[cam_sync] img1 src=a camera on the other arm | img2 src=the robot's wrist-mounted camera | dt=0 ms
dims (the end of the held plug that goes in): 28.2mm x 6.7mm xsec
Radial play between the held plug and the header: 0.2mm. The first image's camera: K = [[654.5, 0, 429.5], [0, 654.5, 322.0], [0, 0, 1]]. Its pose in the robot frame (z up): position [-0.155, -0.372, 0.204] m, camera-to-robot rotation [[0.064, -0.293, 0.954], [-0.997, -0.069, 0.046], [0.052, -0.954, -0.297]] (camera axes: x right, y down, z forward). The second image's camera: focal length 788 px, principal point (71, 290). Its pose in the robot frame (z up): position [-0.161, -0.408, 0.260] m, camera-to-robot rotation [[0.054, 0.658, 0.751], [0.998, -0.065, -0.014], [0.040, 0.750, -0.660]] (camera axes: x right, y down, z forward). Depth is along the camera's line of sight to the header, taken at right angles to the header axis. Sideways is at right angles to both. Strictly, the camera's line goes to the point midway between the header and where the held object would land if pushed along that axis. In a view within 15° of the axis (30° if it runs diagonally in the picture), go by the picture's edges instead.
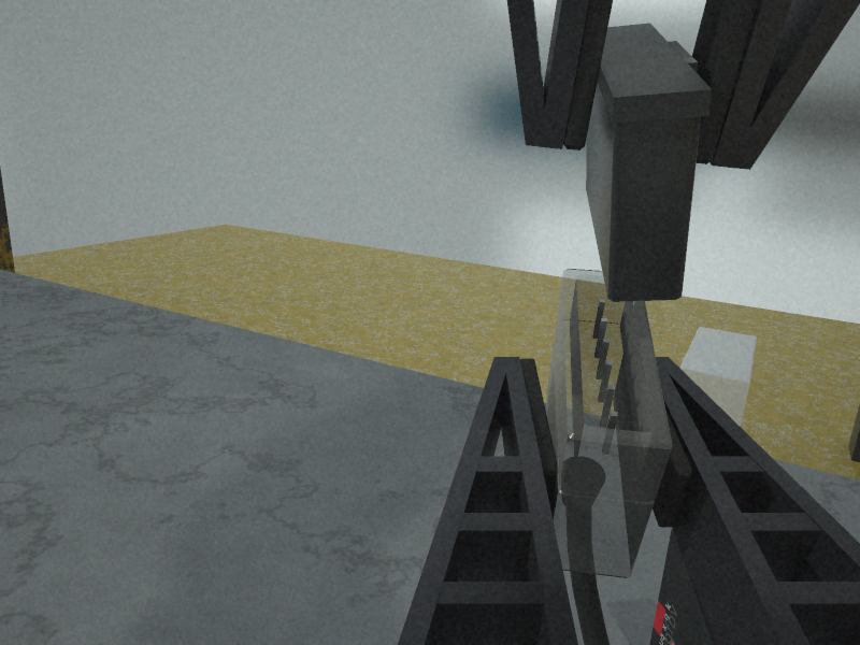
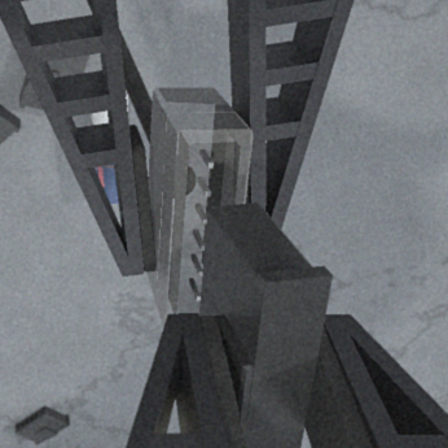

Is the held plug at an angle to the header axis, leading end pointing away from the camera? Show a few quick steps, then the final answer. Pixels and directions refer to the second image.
Leading end at (223, 301)
10 mm back along its center line: (251, 345)
If it were straight, that would be at (242, 341)
The difference has a component of 7.9 px away from the camera
At about 6.88 px/mm, that's 7.9 / 6.88 = 1.1 mm
Its rear end leans asin(1.1 / 10) = 6° that way, so its leading end points toward the camera
Final answer: no
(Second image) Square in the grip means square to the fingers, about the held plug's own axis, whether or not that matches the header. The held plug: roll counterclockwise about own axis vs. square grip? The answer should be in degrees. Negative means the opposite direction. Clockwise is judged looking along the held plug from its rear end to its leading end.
+1
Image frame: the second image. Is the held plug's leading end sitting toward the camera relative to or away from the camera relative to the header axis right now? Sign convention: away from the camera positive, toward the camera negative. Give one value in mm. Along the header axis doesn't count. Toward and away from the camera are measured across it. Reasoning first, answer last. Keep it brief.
The second image: leading end at (223, 301), header at (206, 239)
The first image: leading end at (626, 236), header at (609, 341)
Let g be the gap along the axis, d the offset away from the second image's camera, and s the offset to the right in the second image
s ≈ -1.5 mm
In the second image it looks 8.2 mm out along the axis: 0.46 g + 0.89 d + 0.01 s = 8.2
In the first image it looks 11.8 mm out along the axis: 0.79 g + 0.48 d - 0.38 s = 11.8
Solving: g = 12.5 mm, d = 2.7 mm
Final answer: +2.7
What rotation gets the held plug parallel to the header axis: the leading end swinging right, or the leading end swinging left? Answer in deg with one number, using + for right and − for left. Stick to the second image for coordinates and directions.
+4
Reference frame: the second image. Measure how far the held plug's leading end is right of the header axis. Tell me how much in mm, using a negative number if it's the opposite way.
-1.5
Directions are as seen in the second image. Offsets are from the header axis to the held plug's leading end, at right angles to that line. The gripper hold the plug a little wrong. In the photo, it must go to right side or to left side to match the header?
Right side
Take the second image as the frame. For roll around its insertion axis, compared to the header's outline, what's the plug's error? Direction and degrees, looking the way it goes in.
Counterclockwise 2°
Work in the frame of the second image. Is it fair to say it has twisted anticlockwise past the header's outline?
Yes
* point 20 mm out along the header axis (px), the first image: (641, 187)
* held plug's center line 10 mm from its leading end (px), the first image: (630, 147)
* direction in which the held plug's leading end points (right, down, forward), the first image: [0.11, 0.84, 0.54]
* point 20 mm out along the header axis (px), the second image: (240, 307)
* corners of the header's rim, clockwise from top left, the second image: (189, 142), (241, 142), (221, 324), (175, 325)
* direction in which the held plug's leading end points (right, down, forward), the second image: [-0.17, -0.52, 0.84]
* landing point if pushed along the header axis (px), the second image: (204, 259)
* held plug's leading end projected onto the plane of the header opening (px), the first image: (608, 325)
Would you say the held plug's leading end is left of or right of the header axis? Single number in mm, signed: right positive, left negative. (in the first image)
-0.5
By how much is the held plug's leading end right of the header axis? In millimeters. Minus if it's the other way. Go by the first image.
-0.5
